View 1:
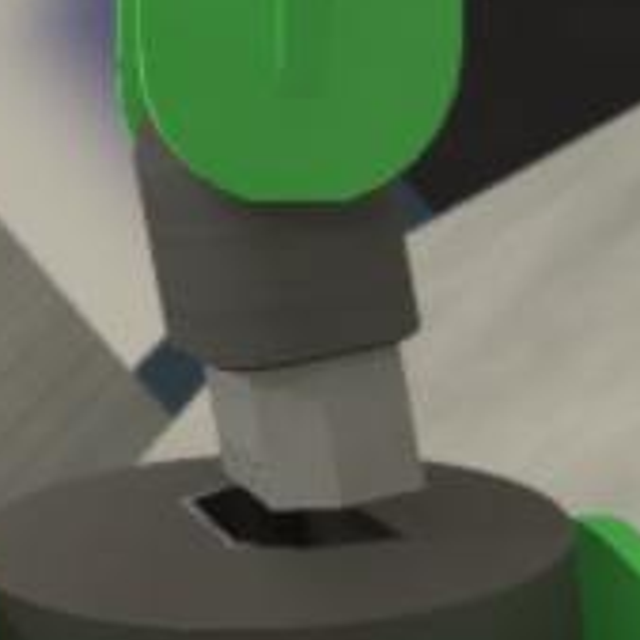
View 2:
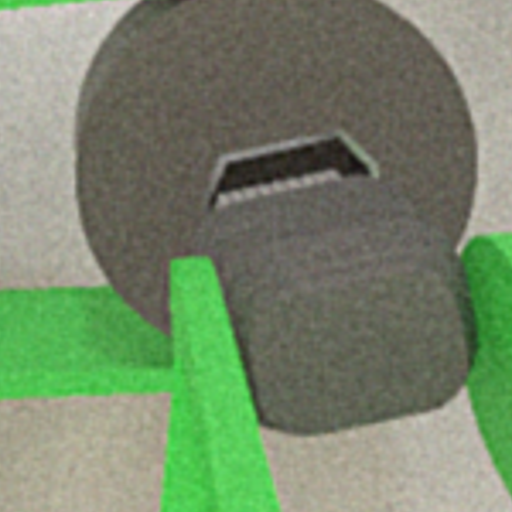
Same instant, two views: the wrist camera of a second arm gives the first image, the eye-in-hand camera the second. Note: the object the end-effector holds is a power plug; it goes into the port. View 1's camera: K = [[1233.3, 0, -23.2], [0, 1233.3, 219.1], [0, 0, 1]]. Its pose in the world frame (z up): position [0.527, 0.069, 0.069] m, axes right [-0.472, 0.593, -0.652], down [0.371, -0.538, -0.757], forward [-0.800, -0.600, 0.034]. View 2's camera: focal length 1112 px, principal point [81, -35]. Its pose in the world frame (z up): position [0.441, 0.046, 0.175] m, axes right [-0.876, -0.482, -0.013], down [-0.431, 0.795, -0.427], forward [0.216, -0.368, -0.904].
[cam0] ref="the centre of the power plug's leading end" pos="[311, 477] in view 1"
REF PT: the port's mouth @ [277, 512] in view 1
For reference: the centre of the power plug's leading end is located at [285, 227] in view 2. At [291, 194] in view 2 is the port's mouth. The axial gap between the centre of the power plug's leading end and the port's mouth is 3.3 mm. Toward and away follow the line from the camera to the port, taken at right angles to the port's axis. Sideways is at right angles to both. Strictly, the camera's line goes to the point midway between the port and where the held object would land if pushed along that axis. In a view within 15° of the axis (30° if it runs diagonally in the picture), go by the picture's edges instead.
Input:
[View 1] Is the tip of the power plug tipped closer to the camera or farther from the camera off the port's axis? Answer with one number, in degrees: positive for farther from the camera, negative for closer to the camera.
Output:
+1.4

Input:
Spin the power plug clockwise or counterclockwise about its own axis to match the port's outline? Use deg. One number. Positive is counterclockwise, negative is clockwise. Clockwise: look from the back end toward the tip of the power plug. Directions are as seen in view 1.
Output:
+0.5

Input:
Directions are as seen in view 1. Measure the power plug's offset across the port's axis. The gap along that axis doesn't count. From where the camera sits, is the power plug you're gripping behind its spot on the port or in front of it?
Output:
In front

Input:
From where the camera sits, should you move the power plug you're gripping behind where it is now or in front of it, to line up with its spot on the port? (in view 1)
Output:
Behind

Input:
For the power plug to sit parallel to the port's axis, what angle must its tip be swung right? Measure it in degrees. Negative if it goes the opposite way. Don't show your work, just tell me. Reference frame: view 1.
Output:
-5.1

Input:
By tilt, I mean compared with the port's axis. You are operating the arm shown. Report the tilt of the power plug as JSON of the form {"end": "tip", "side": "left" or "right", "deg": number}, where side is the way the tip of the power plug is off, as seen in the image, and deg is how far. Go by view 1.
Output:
{"end": "tip", "side": "right", "deg": 5.1}
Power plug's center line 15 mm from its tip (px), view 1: [280, 310]
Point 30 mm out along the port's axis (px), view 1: [247, 178]
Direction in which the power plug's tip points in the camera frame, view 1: [0.19, 0.98, 0.03]
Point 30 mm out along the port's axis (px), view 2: [351, 307]
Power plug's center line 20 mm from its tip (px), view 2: [319, 287]
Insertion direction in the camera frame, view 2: [-0.02, -0.17, 0.98]
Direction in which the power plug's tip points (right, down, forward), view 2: [0.00, -0.08, 1.00]
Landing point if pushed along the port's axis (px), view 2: [280, 216]
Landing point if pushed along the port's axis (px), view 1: [314, 514]

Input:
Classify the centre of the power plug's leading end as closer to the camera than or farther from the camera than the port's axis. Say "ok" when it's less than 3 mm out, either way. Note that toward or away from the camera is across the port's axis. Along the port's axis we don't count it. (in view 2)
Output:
ok

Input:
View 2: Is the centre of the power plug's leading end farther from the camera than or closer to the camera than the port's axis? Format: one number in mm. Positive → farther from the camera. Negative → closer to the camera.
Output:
+2
